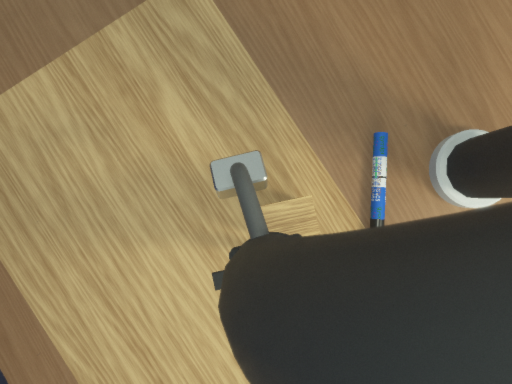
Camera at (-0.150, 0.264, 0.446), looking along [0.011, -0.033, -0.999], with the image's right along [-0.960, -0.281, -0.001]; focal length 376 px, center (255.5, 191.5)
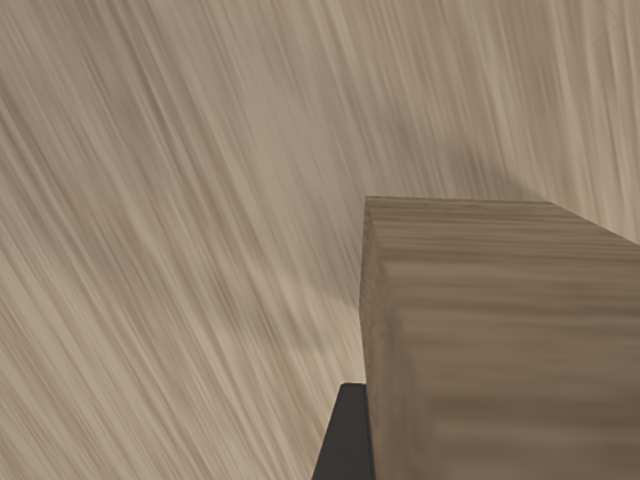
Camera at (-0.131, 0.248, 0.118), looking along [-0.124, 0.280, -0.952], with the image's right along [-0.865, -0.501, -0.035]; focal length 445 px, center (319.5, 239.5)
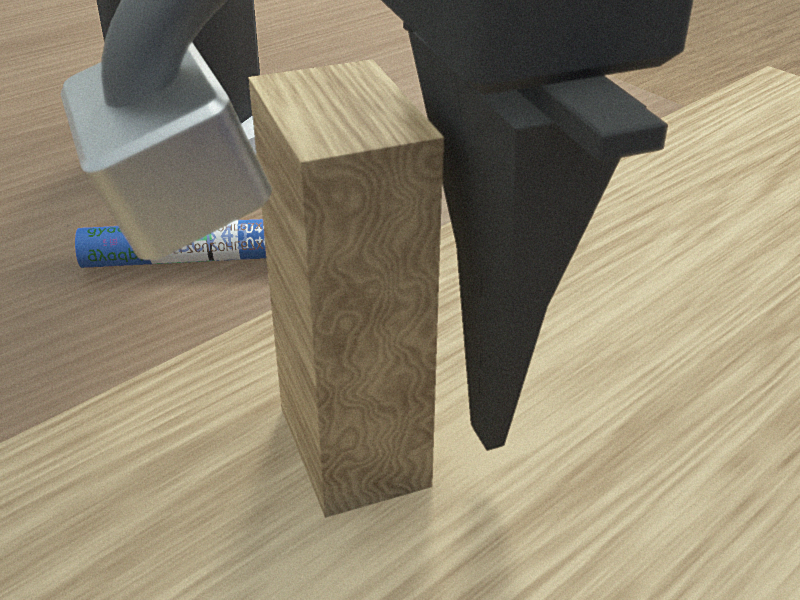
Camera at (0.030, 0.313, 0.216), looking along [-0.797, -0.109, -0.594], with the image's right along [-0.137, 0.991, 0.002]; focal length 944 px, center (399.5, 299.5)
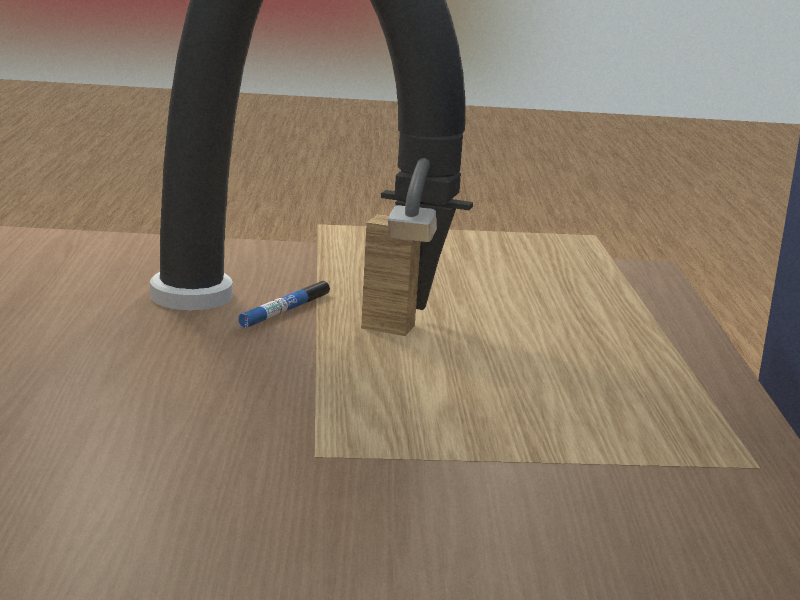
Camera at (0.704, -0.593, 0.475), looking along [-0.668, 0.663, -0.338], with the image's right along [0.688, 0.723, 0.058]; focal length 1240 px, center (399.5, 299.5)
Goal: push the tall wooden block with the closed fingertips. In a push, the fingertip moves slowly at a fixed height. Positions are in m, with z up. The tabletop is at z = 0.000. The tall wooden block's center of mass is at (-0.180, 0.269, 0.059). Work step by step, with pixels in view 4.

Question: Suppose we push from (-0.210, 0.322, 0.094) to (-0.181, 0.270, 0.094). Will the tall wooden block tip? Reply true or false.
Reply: Center of mass: (391, 275)
Path: (410, 227) to (393, 242)
The push is 0.094 m up, and the edge of the base is 0.017 m past the center of mass.
Tipping takes table friction over about 0.2, and most tables have more.
Answer: true
